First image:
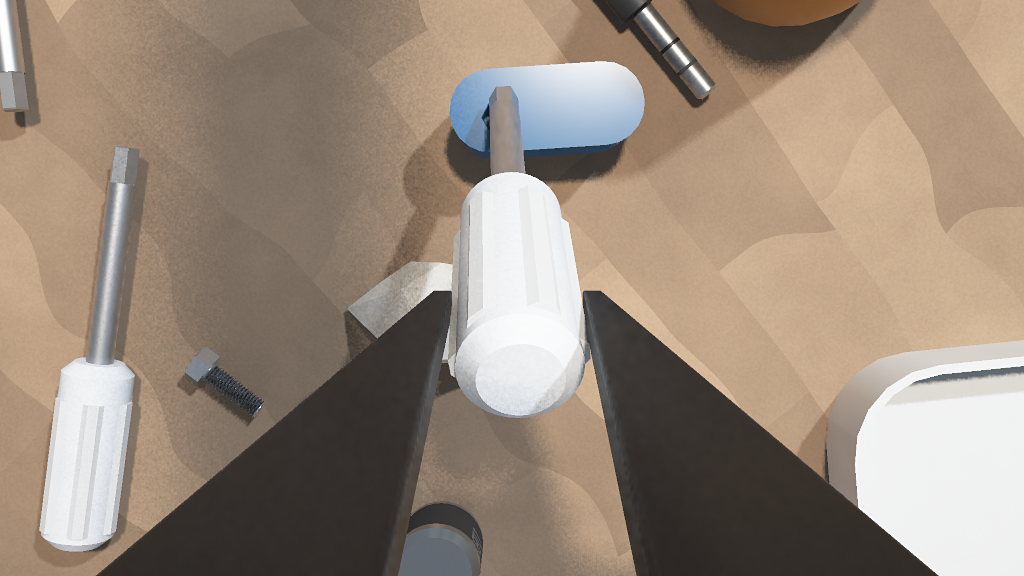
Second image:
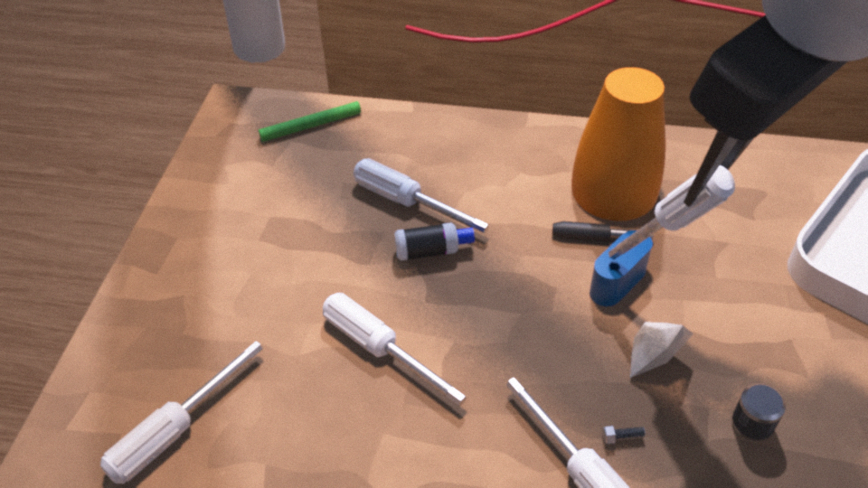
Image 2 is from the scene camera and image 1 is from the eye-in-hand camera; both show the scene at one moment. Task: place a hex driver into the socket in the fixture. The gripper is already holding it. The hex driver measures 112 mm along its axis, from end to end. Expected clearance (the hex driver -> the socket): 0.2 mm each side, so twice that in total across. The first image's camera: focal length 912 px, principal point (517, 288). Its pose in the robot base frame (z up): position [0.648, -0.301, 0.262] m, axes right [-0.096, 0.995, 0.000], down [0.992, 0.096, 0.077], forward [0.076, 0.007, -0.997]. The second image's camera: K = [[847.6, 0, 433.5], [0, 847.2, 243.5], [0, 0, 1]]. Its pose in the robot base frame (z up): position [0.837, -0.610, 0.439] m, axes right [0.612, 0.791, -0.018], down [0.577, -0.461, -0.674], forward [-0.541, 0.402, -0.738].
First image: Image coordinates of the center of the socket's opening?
(496, 116)
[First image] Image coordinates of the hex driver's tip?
(503, 97)
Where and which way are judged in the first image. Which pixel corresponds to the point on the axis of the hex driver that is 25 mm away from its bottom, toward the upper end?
(505, 137)
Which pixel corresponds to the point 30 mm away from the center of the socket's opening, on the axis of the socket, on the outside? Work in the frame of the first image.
(493, 101)
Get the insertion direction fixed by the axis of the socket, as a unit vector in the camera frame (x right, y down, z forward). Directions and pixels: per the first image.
[0.00, -0.08, 1.00]
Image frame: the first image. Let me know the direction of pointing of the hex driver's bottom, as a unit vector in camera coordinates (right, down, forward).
[-0.03, -0.53, 0.84]
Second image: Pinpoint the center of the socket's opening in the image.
(614, 266)
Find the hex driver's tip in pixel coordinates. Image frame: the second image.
(612, 254)
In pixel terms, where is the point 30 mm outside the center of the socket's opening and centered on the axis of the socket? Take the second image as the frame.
(621, 234)
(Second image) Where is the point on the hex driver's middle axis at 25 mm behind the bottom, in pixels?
(633, 240)
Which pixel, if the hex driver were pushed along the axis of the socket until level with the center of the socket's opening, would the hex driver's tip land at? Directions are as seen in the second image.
(611, 261)
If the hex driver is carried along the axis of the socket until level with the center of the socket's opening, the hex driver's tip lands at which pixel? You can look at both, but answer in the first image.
(503, 101)
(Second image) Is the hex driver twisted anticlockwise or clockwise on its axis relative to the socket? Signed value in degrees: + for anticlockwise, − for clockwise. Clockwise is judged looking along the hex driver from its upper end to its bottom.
-4
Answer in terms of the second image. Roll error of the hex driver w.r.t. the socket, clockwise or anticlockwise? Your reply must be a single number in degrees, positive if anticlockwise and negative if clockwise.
-4
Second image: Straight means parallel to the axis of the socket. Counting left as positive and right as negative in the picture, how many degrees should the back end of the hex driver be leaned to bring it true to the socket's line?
25°
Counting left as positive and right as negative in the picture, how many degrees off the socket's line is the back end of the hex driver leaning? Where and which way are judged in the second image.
-25°
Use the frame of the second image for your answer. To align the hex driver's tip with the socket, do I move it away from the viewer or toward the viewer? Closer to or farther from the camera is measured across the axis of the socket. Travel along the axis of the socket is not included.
toward
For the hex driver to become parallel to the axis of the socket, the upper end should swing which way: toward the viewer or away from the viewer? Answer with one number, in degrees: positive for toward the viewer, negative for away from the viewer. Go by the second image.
-13
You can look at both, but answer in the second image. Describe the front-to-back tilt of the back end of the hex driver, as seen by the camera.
Leaning toward the camera
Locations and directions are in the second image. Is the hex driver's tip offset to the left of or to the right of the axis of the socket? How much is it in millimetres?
2.5 mm left
